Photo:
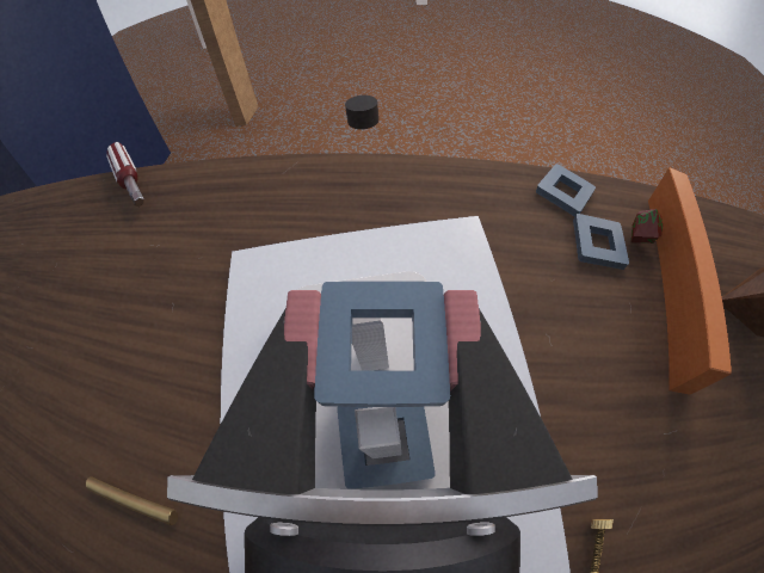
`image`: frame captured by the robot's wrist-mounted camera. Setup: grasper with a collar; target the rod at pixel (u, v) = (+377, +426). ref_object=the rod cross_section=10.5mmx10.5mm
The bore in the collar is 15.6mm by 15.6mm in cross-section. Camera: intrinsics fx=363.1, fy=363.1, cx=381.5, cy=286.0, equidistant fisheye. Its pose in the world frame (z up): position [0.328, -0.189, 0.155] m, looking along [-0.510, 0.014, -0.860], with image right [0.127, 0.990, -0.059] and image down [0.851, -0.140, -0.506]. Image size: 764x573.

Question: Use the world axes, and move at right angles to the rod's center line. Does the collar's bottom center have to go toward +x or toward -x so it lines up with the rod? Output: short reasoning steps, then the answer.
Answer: Move to the right ≈ -1.7 mm, along [0.13, 0.99, 0.00]
Move toward the bottom of the picture ≈ 19.6 mm, along [0.99, -0.13, 0.00]
x: -1.7 × 0.13 + 19.6 × 0.99 = 19.2 mm
=> +x
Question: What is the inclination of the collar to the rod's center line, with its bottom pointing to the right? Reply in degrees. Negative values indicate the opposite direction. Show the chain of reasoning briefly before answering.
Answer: Bottom at [382, 346]
10 mm back along its center line: [382, 333]
If it were straight, that would be at [379, 331]
The difference has a component of 2.6 px to the right
At about 4.35 px/mm, that's 2.6 / 4.35 = 0.6 mm
Its tail end leans asin(0.6 / 10) = 3° that way, so its bottom points to the left
=> -3
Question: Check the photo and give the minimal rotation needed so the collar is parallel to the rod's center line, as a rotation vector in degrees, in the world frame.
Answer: [3, -4, 0]
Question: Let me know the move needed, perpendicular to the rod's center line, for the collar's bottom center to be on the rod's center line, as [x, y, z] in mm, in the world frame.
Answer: [19.2, -4.2, 0.0]
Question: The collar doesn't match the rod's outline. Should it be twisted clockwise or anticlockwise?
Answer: anticlockwise
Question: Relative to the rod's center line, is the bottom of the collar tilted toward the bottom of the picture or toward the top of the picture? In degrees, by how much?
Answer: Up, 3°
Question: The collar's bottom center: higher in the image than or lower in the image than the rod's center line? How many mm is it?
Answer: Higher, 19.6 mm
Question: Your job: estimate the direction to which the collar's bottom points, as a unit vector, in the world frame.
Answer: [-0.07, -0.05, -1.00]
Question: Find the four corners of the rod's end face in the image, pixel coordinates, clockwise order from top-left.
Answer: [357, 411], [392, 406], [397, 441], [361, 446]
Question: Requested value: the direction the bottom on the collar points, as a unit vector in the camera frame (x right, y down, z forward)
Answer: [0.00, 0.45, 0.89]
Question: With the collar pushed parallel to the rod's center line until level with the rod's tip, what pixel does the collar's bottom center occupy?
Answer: [383, 354]
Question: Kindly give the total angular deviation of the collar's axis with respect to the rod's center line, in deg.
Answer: 5°
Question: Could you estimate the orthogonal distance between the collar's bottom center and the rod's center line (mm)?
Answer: 19.6 mm
